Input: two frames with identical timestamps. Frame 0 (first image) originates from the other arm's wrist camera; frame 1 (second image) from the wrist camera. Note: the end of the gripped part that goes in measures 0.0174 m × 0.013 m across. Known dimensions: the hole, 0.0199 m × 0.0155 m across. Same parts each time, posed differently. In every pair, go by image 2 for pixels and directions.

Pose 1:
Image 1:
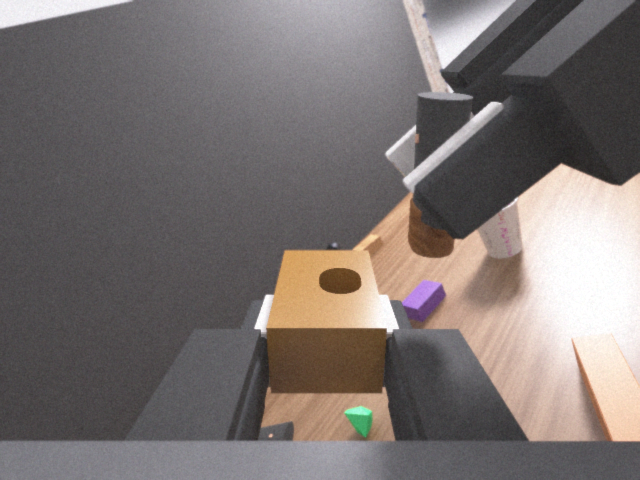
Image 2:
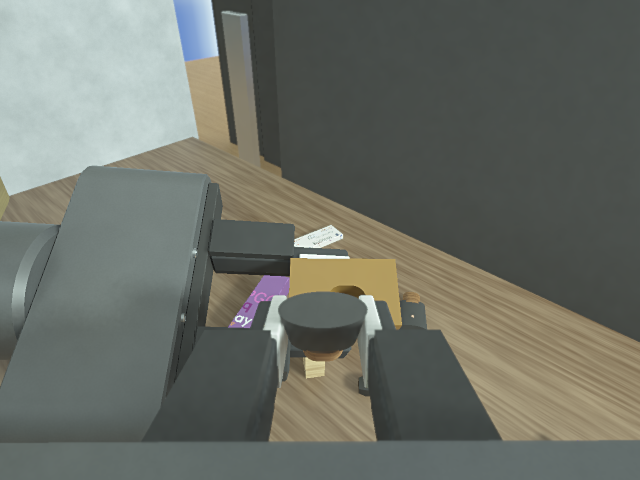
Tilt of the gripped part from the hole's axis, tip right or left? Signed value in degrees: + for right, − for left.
+2
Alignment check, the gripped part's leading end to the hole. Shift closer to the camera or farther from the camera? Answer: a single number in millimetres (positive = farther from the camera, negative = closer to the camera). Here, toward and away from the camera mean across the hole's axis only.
+29.8
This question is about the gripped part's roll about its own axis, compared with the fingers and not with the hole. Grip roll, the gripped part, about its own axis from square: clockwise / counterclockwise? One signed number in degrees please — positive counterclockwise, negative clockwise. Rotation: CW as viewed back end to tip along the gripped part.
0
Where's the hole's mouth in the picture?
[347, 299]
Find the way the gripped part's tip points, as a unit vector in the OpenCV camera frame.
[-0.01, 0.50, 0.86]

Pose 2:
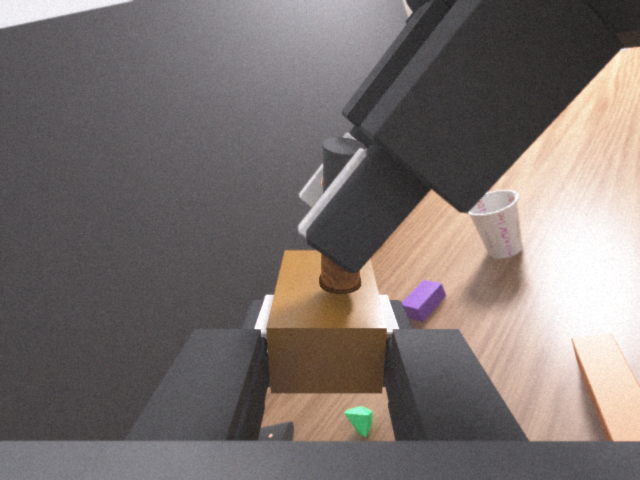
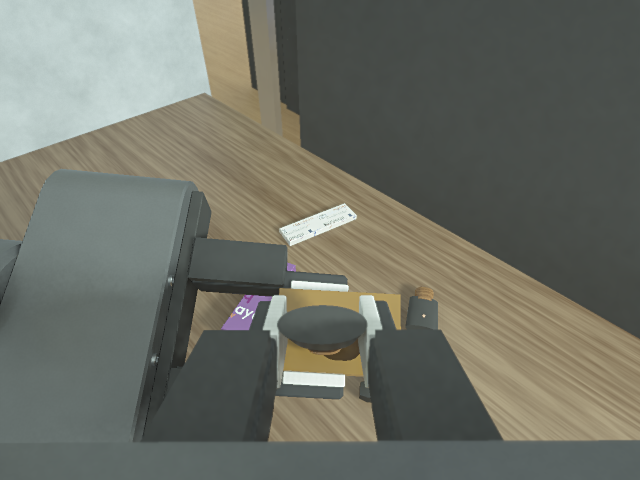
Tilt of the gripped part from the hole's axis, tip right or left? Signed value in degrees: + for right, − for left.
+1
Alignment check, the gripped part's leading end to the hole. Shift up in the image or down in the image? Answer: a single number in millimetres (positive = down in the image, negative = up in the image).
+0.8
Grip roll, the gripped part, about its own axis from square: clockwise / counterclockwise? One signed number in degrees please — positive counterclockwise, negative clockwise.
0
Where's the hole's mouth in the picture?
[340, 342]
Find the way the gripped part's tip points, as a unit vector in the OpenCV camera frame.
[0.01, 0.35, 0.94]

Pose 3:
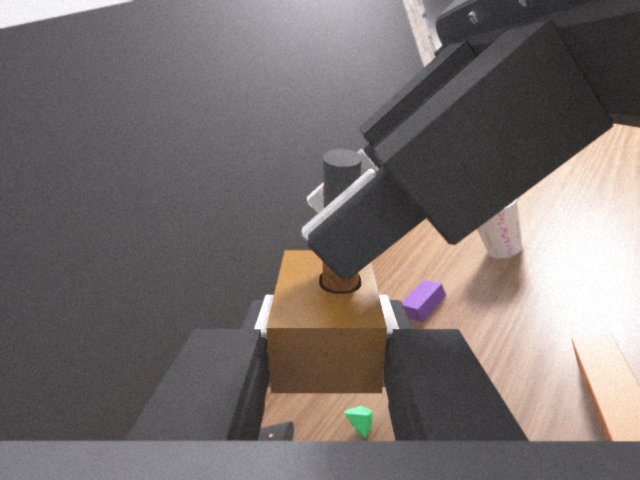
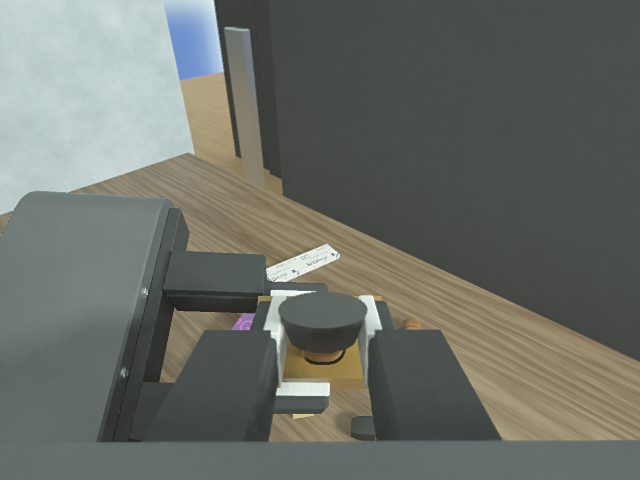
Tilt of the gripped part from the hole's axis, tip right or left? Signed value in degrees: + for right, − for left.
0
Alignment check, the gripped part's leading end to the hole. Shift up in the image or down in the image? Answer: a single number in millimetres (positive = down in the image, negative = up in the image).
0.0
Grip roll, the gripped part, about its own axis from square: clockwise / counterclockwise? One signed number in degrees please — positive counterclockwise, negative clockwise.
0
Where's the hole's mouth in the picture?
[322, 346]
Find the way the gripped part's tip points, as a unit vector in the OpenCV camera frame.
[-0.01, 0.50, 0.86]
